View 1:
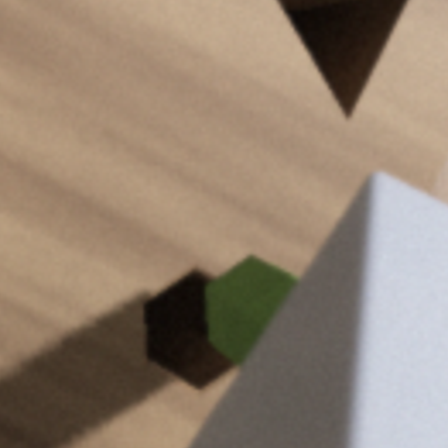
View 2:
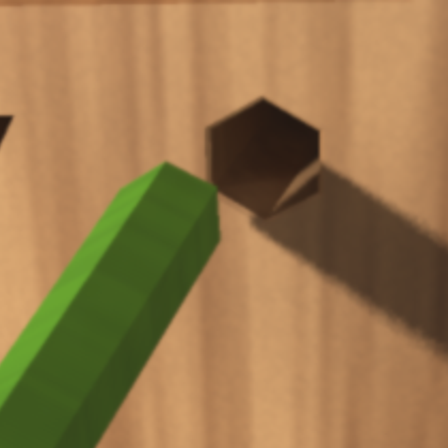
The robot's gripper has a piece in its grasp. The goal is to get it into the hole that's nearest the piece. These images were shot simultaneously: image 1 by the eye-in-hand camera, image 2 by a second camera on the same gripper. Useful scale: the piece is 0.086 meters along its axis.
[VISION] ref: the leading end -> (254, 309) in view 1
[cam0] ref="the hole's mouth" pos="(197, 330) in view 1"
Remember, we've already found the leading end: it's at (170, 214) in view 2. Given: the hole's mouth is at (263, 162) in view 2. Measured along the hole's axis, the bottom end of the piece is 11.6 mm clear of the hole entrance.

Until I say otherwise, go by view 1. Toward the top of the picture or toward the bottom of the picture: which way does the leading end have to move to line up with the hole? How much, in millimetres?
3 mm down
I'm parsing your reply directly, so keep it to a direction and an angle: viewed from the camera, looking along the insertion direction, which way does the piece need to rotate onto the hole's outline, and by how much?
clockwise 2°
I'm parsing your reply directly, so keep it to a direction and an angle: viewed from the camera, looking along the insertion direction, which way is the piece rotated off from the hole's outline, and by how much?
counterclockwise 2°
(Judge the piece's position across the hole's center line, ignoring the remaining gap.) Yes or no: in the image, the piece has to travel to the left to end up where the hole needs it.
Yes
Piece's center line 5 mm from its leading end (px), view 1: (265, 317)
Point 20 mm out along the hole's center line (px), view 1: (249, 356)
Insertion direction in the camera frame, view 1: [-0.25, -0.17, 0.95]
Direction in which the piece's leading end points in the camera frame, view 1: [-0.20, -0.20, 0.96]
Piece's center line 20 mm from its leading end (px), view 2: (85, 345)
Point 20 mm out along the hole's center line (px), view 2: (177, 275)
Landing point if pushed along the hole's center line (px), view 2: (220, 151)
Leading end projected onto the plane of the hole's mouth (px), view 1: (224, 297)
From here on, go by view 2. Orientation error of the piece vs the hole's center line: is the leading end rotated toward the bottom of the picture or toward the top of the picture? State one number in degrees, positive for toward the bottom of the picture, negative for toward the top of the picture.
-1
